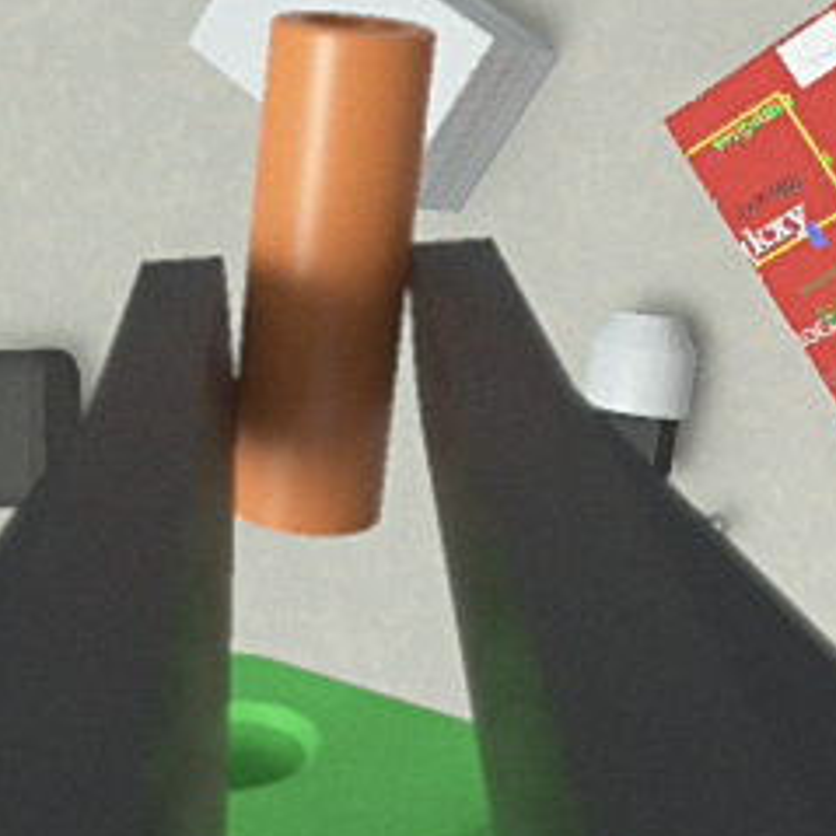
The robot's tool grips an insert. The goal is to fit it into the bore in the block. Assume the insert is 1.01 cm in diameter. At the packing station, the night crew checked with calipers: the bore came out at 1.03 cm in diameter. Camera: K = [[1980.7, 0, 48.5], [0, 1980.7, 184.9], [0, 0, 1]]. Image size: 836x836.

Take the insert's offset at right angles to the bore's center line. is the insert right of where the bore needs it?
yes

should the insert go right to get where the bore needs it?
no

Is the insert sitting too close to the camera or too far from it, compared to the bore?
Too far

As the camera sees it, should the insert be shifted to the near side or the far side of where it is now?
the near side

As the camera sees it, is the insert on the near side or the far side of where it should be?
the far side

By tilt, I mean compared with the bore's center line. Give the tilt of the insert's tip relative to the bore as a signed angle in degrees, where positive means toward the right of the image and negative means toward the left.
-10°

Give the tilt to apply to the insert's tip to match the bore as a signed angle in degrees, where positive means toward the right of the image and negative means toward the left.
+10°

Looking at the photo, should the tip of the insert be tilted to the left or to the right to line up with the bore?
To the right.
